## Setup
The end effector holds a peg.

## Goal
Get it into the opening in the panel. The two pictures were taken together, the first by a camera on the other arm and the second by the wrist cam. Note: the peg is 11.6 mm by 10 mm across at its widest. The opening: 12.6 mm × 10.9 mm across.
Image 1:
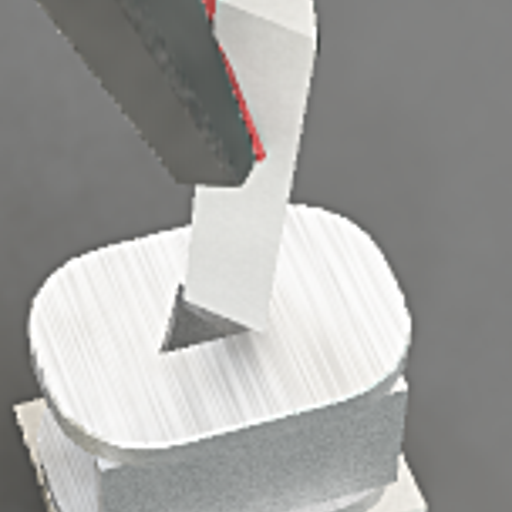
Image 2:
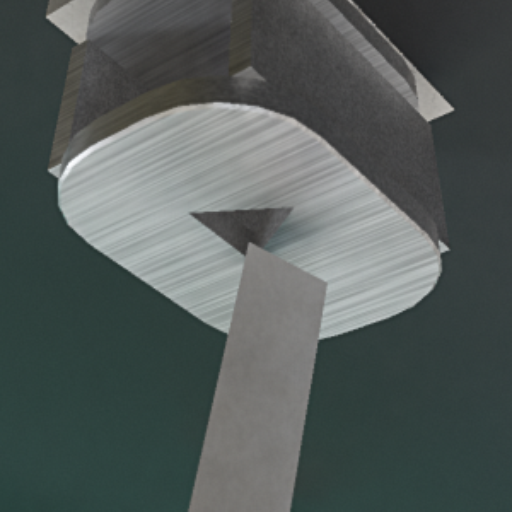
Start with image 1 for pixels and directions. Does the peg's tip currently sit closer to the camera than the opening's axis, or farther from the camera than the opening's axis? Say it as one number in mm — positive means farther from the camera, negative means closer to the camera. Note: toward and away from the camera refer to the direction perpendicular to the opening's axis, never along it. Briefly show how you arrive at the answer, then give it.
Image 1: leading end at (234, 295), opening at (196, 322)
Image 2: leading end at (272, 269), opening at (245, 228)
Let g be the gap along the axis, d the offset away from image 1's camera, and s the offset to the right in image 1
s ≈ 4.9 mm
In image 1 it looks 3.4 mm out along the axis: 0.64 g + 0.77 d - 0.01 s = 3.4
In image 2 it looks 4.8 mm out along the axis: 0.82 g - 0.19 d + 0.54 s = 4.8
Solving: g = 3.1 mm, d = 1.9 mm
So: 1.9
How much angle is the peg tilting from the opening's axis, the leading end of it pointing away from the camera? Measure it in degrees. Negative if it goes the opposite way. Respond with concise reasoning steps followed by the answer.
Leading end at (234, 295)
50 mm back along its center line: (266, 83)
If it were straight, that would be at (240, 5)
The difference has a component of 69.3 px closer to the camera
At about 6.4 px/mm, that's 69.3 / 6.4 = 10.8 mm
Its back end leans asin(10.8 / 50) = 12° that way, so its leading end points farther from the camera
So: 12
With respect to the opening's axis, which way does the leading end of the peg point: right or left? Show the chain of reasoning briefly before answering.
Leading end at (234, 295)
50 mm back along its center line: (266, 83)
If it were straight, that would be at (240, 5)
The difference has a component of 26.0 px right
At about 8.94 px/mm, that's 26.0 / 8.94 = 2.9 mm
Its back end leans asin(2.9 / 50) = 3° that way, so its leading end points left
So: Left
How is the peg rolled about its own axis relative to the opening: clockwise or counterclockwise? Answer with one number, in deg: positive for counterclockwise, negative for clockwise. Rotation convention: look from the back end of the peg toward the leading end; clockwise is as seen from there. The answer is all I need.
-42
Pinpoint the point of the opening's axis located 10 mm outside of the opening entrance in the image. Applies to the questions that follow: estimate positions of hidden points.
(196, 271)
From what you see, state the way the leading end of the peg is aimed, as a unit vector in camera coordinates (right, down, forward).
[0.00, 0.30, 0.95]
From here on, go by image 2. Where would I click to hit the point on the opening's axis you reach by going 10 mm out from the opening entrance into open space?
(243, 303)
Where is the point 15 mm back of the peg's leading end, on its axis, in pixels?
(247, 394)
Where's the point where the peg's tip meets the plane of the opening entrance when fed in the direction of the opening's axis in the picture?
(272, 247)
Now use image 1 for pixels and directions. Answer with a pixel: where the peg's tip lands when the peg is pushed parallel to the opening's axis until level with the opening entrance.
(233, 311)
